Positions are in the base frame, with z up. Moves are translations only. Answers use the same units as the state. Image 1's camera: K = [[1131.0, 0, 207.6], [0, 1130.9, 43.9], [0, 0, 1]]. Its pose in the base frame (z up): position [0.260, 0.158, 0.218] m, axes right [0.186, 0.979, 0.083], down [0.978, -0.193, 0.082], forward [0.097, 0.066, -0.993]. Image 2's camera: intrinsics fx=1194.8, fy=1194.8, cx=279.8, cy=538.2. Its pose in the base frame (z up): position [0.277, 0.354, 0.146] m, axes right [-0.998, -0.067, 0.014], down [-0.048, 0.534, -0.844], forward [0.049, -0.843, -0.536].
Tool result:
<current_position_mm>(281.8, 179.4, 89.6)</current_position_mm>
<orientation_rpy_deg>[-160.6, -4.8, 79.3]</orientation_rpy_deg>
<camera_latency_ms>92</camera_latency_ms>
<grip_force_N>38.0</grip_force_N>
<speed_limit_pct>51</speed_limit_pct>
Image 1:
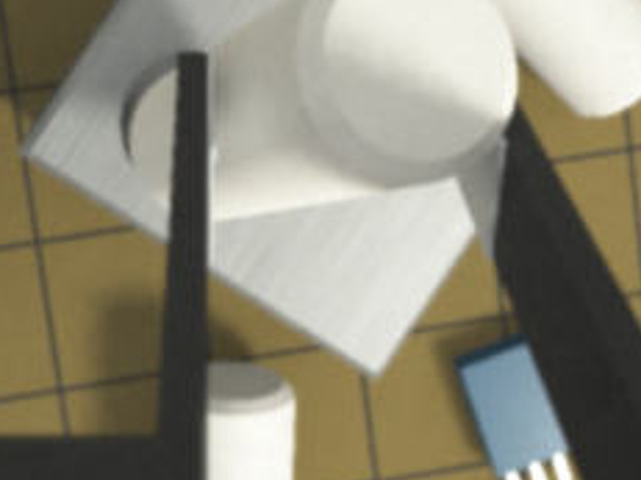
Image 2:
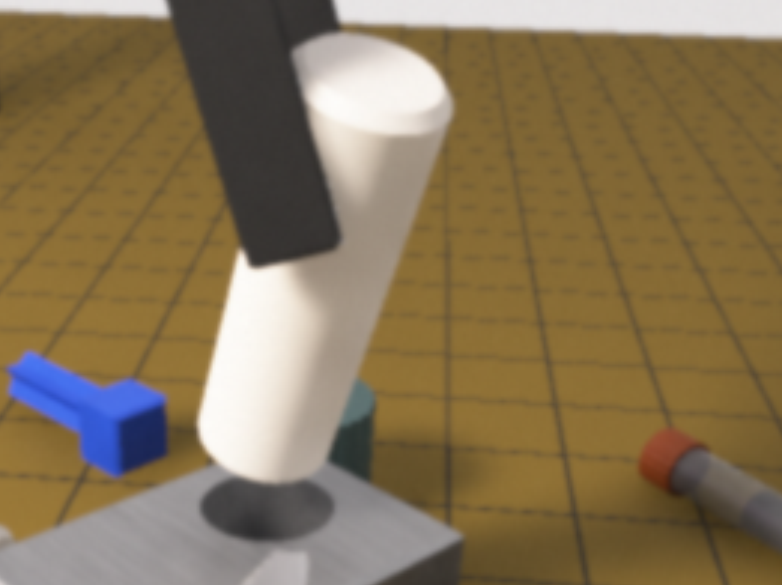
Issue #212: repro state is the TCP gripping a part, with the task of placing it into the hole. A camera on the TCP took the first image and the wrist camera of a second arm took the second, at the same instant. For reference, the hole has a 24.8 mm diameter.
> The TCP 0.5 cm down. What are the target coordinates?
(281.8, 179.4, 84.6)
